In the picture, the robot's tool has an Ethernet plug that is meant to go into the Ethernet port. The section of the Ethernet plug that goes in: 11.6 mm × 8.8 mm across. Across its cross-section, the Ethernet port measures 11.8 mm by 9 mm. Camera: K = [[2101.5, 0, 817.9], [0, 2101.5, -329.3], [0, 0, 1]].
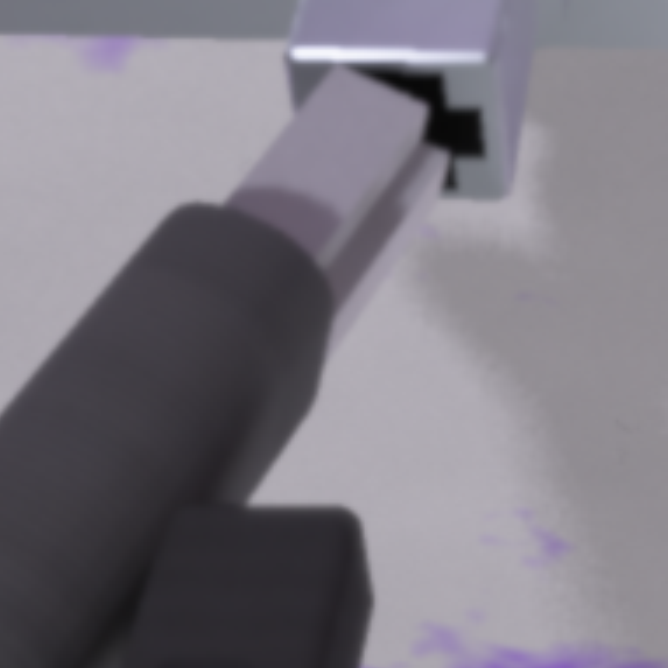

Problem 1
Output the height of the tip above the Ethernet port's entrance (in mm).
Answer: 1.2
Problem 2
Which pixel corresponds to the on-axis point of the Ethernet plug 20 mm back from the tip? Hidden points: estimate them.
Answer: (197, 371)
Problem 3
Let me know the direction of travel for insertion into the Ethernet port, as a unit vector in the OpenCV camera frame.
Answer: [0.01, -0.60, 0.80]
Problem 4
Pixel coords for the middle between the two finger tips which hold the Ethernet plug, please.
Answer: (36, 552)
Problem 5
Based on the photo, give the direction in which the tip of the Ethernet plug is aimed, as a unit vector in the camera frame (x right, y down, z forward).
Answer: [0.33, -0.49, 0.81]
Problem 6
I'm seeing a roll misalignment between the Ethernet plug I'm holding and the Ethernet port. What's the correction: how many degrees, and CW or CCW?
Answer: 14° CCW
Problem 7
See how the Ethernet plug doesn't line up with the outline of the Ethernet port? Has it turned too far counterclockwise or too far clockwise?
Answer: clockwise
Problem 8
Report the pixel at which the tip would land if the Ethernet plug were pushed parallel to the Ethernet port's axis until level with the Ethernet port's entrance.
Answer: (374, 126)
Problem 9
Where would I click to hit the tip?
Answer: (371, 141)
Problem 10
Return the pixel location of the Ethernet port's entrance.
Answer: (399, 131)
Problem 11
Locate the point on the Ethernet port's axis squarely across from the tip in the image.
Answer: (396, 145)
